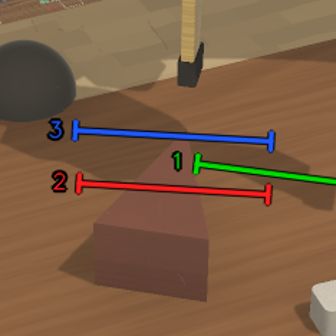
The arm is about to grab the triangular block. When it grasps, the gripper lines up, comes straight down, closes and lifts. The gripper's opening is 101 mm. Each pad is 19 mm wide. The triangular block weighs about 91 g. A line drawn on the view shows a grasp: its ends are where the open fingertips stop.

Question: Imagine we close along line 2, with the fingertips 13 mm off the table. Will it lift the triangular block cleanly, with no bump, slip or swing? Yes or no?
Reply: Yes
